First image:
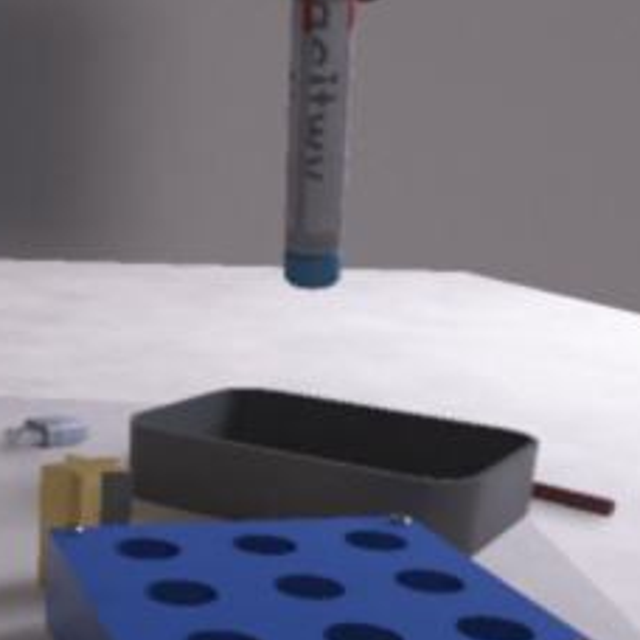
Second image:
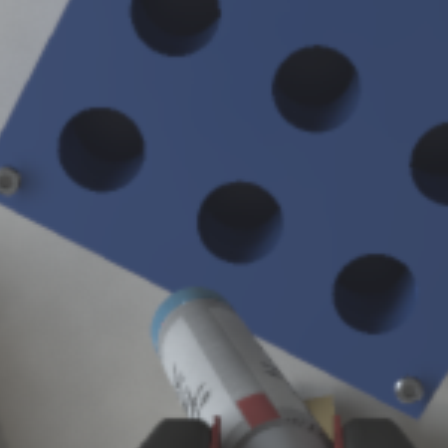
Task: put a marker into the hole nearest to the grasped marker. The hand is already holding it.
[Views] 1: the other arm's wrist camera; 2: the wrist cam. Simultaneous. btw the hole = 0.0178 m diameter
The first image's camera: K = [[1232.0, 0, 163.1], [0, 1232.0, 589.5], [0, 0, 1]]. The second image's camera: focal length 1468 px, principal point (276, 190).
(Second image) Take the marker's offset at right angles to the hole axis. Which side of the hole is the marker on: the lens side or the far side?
the lens side

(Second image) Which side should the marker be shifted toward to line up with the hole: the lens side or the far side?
the far side

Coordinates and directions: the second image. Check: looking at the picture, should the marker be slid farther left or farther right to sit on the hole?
Farther right

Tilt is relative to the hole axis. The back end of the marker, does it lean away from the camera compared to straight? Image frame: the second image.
No

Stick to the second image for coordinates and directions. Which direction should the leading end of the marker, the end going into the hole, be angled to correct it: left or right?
right

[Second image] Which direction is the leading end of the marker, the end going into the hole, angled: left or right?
left
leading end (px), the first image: (311, 281)
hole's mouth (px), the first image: (264, 544)
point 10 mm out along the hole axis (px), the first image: (267, 508)
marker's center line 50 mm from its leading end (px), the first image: (320, 63)
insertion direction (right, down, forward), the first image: [-0.05, 0.94, 0.35]
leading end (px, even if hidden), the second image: (193, 328)
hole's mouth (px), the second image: (240, 223)
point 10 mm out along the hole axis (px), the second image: (238, 237)
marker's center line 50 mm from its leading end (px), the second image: (253, 427)
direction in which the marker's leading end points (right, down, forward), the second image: [-0.21, -0.16, 0.96]
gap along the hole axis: 67.7 mm
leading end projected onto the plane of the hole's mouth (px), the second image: (211, 208)
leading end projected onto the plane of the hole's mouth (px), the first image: (287, 543)

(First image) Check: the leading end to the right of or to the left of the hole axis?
right

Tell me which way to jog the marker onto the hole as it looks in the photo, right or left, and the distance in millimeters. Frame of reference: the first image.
Left, 6.1 millimeters
